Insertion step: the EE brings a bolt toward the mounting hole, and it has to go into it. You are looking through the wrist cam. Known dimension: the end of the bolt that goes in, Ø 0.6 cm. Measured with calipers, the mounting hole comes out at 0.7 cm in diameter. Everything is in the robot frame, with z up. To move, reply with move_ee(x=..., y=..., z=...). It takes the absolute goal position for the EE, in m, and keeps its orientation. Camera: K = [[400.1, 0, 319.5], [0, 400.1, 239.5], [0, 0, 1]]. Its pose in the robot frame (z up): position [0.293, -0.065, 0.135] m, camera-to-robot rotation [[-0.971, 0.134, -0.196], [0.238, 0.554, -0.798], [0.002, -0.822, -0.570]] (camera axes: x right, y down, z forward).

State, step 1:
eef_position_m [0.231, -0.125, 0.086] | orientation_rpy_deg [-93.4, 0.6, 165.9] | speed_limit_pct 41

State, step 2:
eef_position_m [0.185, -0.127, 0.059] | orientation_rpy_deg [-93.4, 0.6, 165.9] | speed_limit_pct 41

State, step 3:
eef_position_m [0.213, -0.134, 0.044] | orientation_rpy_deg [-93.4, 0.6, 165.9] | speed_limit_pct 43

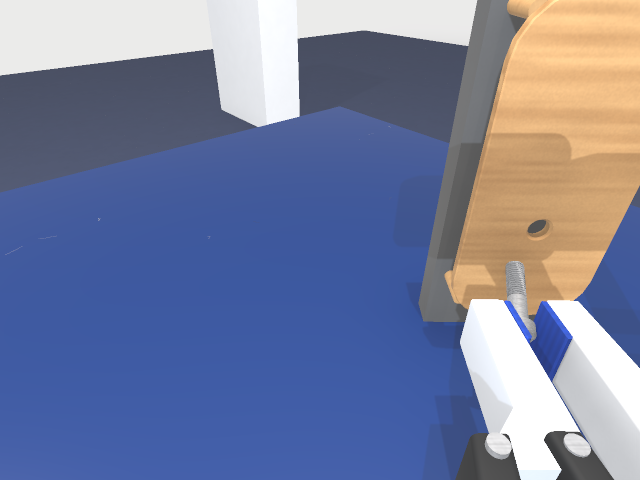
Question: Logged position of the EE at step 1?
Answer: [0.231, -0.125, 0.086]
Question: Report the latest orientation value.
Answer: [-93.4, 0.6, 165.9]
